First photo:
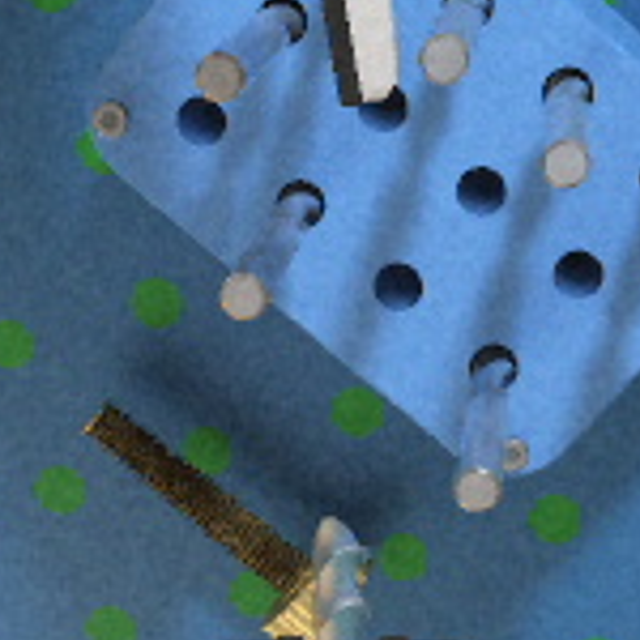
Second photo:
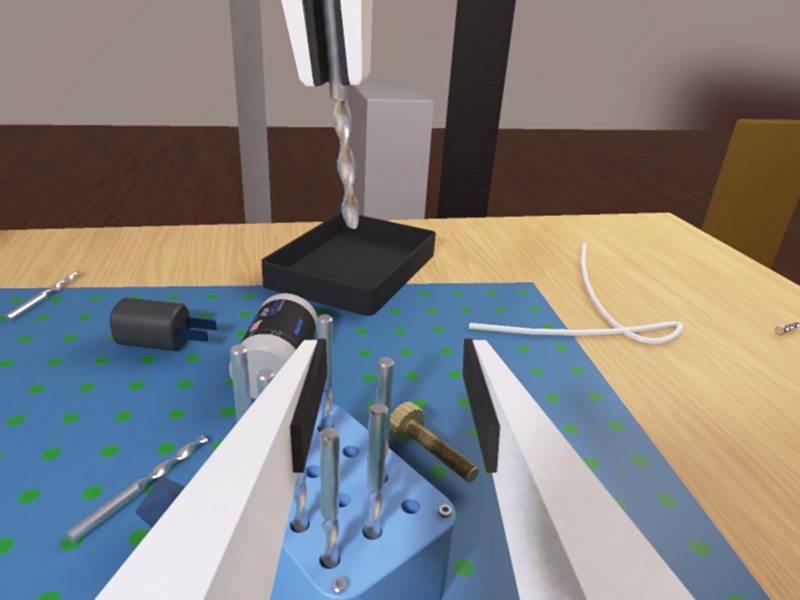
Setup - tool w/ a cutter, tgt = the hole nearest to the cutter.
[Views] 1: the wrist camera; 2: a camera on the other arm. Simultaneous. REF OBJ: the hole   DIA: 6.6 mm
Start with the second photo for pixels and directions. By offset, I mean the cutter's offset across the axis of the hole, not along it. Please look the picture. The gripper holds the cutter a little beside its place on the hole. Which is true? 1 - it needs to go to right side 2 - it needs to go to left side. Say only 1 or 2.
1
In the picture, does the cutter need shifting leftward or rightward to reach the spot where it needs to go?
It needs shifting rightward.
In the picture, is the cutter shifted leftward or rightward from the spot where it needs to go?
It's shifted leftward.
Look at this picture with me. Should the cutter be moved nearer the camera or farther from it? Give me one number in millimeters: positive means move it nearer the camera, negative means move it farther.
+2.7 mm
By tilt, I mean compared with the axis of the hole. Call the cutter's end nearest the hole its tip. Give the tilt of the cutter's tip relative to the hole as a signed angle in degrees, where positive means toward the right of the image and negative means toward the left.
+6°
